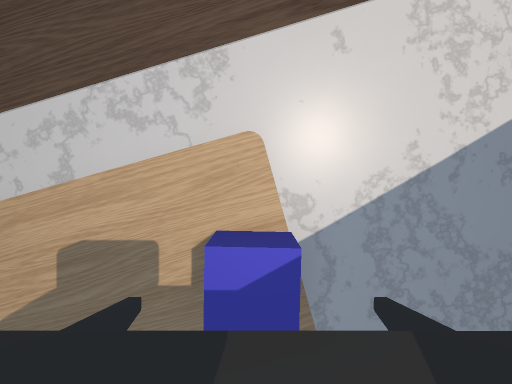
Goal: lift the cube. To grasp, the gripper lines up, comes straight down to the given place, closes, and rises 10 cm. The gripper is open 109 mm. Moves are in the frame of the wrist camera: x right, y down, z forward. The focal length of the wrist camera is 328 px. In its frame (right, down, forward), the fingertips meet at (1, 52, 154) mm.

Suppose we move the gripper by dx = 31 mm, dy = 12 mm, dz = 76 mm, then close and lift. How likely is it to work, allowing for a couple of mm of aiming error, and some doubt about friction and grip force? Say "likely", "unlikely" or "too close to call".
unlikely

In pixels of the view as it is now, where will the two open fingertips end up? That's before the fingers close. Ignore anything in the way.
(222, 284) and (378, 284)

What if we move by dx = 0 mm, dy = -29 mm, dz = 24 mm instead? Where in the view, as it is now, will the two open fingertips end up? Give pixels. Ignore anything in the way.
(156, 235) and (358, 235)

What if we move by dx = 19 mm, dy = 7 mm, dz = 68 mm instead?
(203, 279) and (365, 279)
